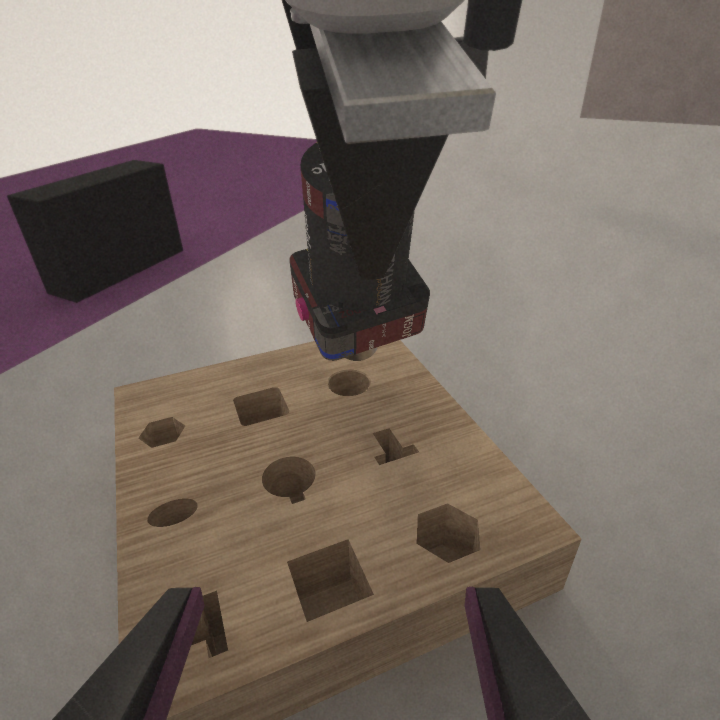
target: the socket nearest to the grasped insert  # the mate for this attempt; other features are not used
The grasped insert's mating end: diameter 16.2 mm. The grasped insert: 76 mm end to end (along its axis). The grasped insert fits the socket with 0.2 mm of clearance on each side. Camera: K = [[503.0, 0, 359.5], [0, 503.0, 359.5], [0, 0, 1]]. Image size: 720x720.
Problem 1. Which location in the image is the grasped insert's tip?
(356, 344)

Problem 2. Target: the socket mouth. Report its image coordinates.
(348, 382)

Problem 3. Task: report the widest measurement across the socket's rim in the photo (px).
42 px

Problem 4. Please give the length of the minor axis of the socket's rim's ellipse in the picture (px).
25 px

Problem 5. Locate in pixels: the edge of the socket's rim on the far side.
(348, 370)

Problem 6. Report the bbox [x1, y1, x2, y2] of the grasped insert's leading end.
[336, 329, 376, 361]

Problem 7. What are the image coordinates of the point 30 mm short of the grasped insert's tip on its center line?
(357, 289)

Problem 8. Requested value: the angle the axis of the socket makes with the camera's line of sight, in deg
53°

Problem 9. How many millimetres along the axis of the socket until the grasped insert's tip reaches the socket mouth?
17 mm

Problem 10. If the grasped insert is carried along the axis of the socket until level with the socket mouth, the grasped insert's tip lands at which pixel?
(357, 380)

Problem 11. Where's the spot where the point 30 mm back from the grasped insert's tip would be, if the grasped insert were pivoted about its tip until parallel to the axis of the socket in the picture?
(354, 272)

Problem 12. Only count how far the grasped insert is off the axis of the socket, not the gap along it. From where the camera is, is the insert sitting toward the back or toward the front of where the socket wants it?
back

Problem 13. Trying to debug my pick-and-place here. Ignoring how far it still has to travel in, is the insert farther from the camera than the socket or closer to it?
Farther

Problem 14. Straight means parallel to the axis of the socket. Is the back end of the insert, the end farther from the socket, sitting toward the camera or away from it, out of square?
Toward the camera

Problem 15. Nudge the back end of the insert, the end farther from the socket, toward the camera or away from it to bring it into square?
Away from it
